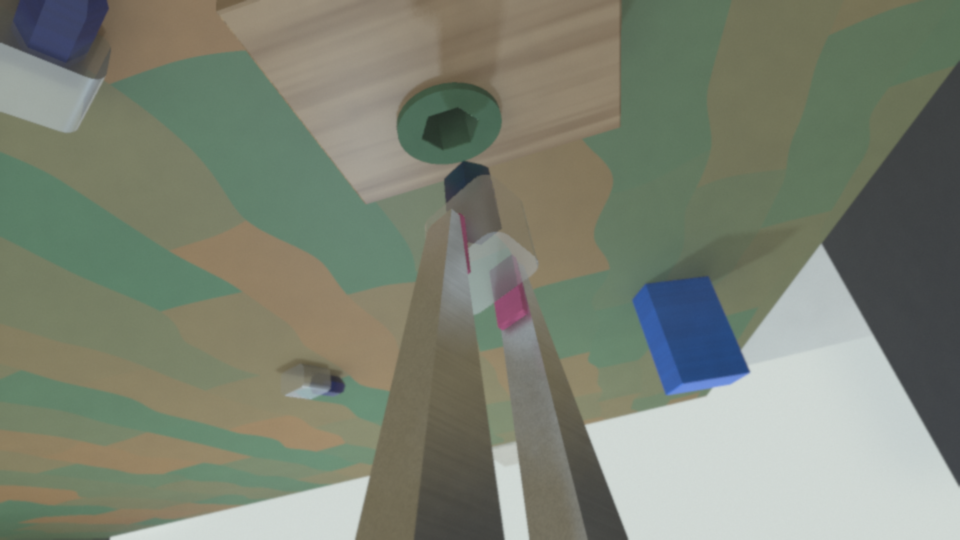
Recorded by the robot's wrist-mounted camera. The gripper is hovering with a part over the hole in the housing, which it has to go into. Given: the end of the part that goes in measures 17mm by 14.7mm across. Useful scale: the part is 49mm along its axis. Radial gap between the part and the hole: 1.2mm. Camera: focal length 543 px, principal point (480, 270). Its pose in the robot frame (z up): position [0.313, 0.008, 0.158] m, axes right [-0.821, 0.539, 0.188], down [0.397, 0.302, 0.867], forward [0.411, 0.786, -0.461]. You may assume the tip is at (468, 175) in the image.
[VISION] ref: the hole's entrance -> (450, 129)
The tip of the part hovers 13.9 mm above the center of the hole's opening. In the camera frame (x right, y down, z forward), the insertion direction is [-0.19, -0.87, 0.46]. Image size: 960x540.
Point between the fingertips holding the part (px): (477, 244)
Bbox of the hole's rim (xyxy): [422, 108, 477, 149]
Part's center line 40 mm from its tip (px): (478, 253)
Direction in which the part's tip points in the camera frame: [-0.09, -0.66, 0.74]
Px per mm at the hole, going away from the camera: 2.1
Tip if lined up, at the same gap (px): (457, 162)
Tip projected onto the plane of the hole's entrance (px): (460, 143)
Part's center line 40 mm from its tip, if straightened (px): (492, 282)

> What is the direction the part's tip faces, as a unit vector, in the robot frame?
[0.12, 0.33, -0.94]

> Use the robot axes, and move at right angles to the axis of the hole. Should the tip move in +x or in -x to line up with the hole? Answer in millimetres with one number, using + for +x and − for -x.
-1.3

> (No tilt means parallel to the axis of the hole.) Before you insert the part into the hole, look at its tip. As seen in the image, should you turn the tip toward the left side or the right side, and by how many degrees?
The left side, 3 degrees

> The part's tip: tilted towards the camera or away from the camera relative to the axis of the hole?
Away

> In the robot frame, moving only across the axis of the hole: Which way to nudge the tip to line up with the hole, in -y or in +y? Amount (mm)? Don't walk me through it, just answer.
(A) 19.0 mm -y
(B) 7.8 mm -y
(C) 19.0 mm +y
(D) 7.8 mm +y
B

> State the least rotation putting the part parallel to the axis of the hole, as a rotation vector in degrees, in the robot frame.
[-20, 7, 0]

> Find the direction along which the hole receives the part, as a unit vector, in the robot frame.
[0.00, 0.00, -1.00]

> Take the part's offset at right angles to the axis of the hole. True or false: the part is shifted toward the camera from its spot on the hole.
False

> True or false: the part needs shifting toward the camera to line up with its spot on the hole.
True
